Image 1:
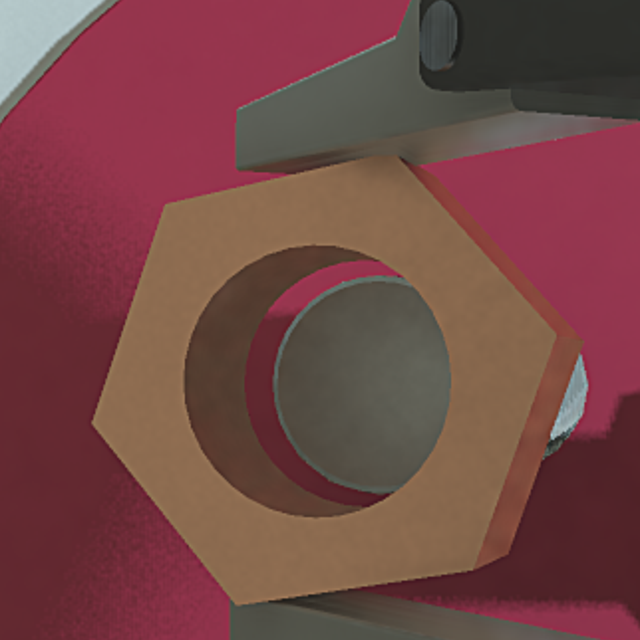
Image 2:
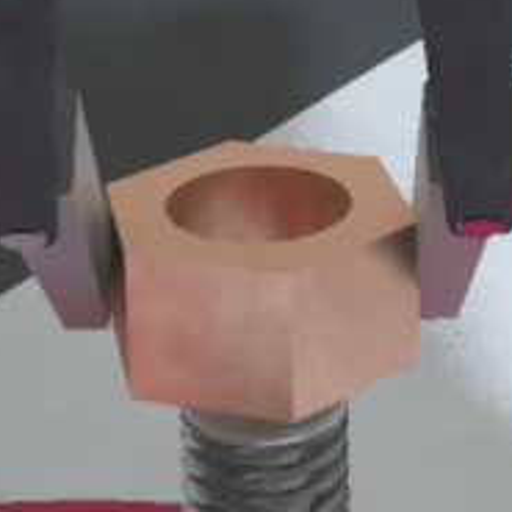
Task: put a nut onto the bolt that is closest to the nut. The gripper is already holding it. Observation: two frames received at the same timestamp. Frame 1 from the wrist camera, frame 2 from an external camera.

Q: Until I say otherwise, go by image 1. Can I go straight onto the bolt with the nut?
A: Yes. It's lined up and straight, so guide it straight on.
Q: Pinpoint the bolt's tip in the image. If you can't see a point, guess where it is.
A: (377, 383)
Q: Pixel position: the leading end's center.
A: (363, 383)
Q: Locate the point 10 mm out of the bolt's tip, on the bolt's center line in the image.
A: (351, 382)
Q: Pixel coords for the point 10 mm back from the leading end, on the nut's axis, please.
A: (335, 382)
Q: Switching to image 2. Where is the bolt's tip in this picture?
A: (263, 392)
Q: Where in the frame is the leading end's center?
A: (262, 342)
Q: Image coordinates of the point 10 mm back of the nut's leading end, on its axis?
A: (260, 260)
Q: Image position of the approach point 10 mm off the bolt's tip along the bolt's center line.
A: (261, 312)
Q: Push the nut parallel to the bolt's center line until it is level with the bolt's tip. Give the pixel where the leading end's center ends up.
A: (263, 393)
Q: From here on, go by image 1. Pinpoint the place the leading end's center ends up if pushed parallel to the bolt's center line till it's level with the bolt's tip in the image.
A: (380, 384)
